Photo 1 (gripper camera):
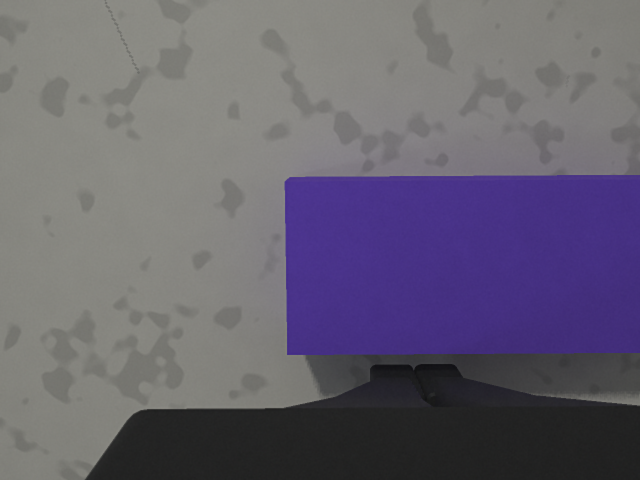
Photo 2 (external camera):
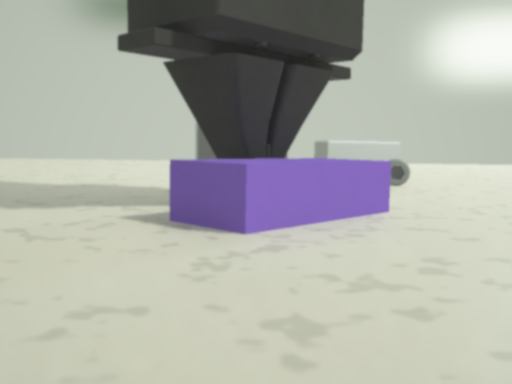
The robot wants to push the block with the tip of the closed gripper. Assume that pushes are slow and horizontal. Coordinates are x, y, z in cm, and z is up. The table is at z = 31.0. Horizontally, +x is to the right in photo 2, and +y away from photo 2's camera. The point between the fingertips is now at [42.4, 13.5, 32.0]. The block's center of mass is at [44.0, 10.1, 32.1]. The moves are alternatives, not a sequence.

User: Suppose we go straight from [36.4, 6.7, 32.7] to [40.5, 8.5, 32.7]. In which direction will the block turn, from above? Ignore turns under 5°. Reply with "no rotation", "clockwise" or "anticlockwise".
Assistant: no rotation

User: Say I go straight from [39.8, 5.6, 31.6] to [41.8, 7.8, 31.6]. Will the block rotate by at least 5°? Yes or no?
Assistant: No

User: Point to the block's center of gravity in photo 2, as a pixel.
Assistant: [290, 188]

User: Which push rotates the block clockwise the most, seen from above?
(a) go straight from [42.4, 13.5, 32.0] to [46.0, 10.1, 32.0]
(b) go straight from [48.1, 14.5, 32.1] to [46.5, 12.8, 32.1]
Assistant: (a)

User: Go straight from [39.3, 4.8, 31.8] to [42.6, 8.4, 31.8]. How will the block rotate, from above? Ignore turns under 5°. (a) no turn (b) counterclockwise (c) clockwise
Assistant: a

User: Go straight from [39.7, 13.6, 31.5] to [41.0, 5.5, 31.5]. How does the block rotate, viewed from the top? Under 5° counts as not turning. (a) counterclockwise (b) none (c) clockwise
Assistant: a

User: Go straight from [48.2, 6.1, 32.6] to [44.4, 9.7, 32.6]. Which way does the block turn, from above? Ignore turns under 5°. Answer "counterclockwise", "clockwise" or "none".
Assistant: none

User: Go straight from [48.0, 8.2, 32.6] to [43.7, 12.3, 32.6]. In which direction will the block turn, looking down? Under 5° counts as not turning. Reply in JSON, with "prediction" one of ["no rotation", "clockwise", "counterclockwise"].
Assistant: {"prediction": "counterclockwise"}

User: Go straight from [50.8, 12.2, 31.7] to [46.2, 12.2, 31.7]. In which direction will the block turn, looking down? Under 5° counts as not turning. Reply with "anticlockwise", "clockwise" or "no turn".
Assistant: anticlockwise

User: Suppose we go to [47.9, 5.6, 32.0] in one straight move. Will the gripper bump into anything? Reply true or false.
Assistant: true

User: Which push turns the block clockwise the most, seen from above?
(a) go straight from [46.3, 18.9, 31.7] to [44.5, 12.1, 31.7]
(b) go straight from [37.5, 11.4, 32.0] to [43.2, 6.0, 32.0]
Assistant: (a)

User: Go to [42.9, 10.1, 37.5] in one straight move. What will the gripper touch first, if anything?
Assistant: Nothing
